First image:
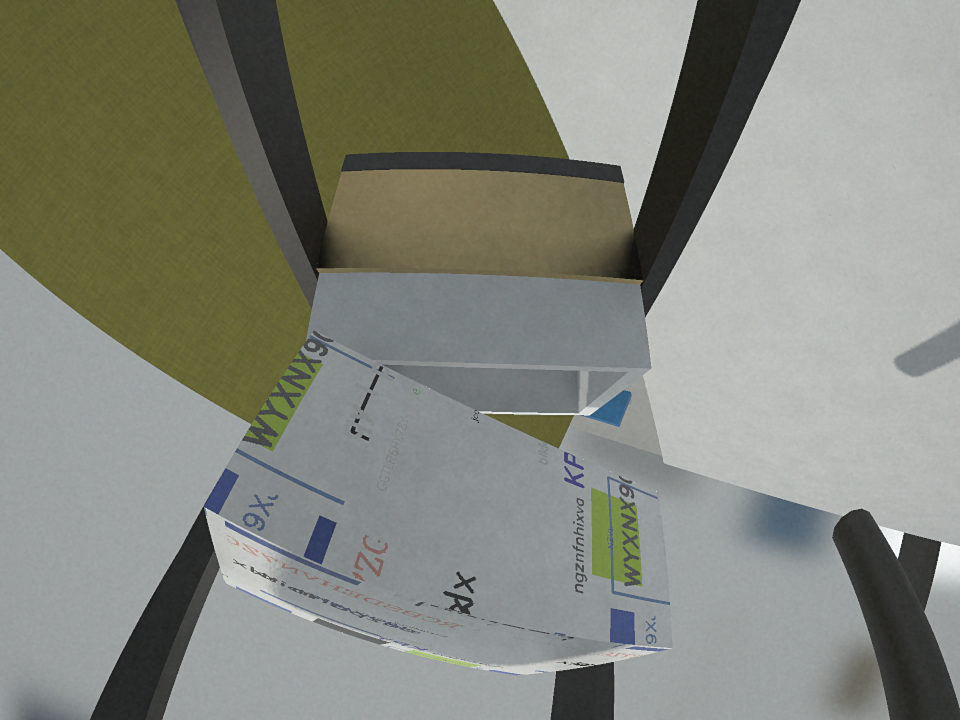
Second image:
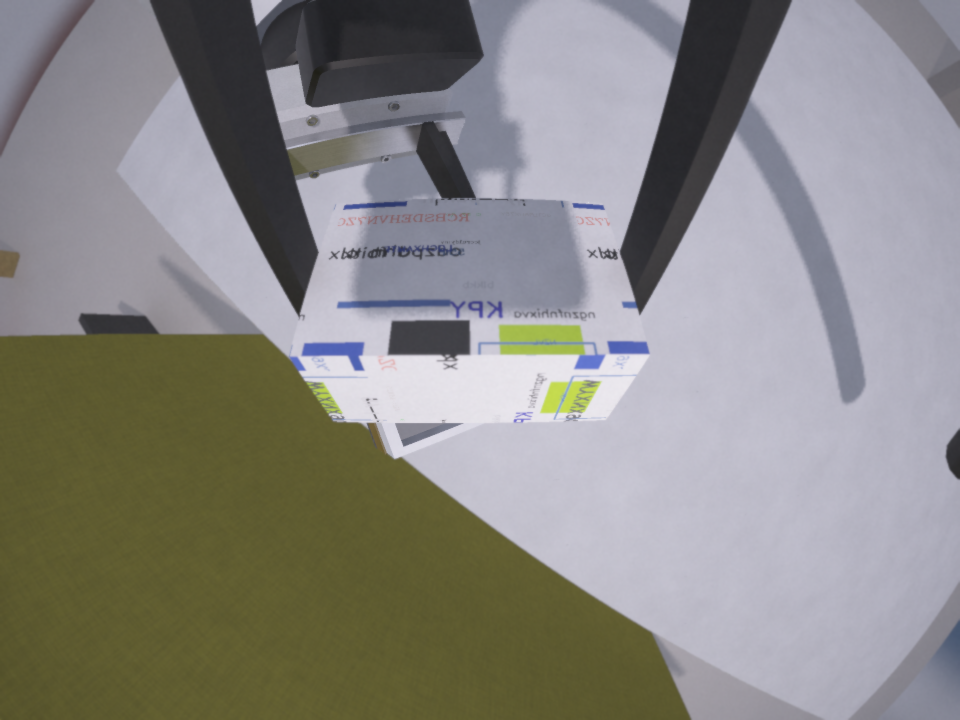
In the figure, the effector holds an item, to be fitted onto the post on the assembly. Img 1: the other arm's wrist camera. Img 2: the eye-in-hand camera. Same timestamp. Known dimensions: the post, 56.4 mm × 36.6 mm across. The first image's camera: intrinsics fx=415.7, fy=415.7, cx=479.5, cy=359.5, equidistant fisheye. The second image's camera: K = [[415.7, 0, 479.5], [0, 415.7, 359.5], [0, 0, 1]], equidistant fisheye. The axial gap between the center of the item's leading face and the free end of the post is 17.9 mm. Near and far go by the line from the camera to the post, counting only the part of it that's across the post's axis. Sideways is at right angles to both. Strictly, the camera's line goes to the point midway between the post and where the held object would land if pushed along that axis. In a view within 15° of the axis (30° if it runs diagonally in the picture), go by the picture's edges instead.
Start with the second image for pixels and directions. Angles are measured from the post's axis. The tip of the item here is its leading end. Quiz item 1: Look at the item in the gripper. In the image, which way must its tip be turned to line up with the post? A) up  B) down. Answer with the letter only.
A
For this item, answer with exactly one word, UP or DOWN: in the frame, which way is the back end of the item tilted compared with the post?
UP
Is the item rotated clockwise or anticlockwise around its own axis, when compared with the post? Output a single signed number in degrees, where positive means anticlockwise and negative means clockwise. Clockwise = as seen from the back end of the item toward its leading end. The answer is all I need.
-24
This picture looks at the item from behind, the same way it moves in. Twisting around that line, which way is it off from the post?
Clockwise.
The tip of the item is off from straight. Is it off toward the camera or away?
away
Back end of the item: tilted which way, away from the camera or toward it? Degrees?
Toward the camera, 8°
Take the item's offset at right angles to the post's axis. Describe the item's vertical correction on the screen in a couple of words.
Move it down
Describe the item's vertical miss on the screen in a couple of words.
Too far up
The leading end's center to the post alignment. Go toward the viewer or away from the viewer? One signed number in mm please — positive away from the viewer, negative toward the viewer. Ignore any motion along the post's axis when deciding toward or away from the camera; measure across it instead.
4
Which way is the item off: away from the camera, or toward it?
toward
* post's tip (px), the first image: (475, 393)
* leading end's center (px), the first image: (450, 485)
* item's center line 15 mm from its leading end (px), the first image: (434, 561)
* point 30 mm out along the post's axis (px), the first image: (472, 550)
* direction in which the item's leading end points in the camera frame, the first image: [0.14, -0.64, 0.76]
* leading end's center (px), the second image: (469, 344)
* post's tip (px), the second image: (465, 361)
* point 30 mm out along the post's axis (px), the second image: (509, 346)
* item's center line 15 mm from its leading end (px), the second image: (469, 305)
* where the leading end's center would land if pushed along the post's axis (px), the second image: (448, 353)
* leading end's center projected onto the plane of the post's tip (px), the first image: (454, 388)
